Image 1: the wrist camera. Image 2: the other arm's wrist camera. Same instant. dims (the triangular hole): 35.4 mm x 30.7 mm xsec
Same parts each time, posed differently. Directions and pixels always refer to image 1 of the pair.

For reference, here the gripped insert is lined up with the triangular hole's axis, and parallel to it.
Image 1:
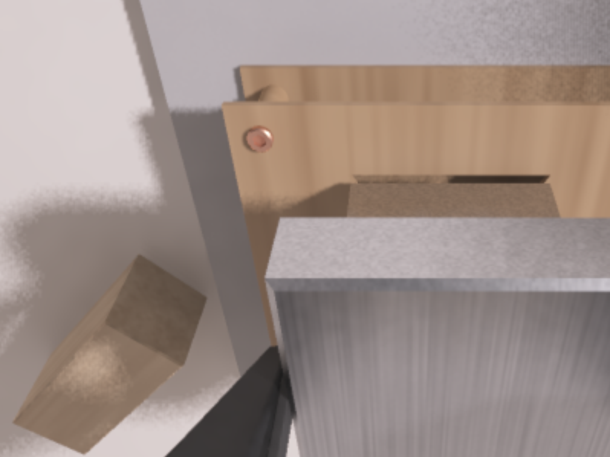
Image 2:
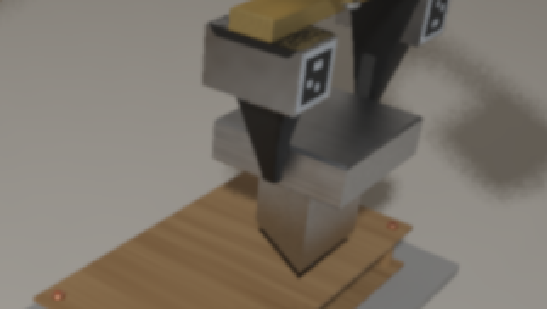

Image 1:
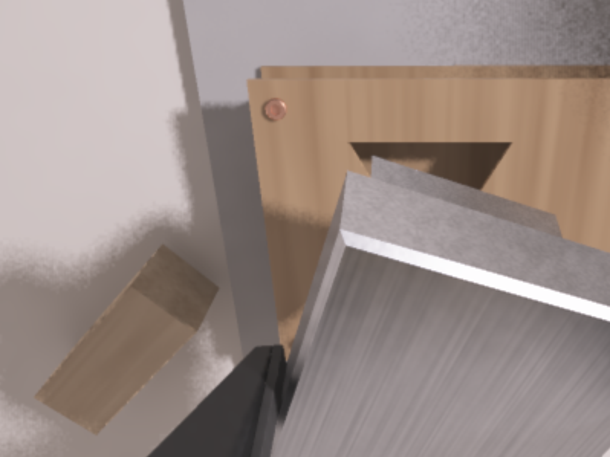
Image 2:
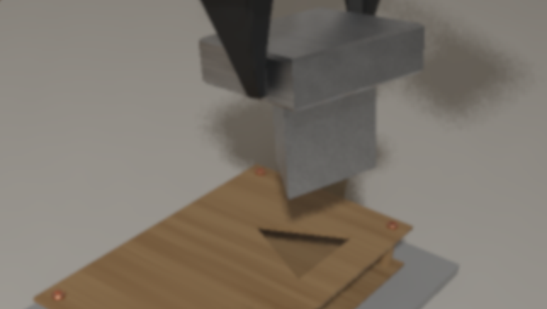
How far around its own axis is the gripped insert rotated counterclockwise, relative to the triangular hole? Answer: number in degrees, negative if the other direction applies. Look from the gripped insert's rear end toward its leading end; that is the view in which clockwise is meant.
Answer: -19.4
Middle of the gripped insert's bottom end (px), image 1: (445,231)
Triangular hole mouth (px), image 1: (429,188)
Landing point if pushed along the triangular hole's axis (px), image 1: (437,182)
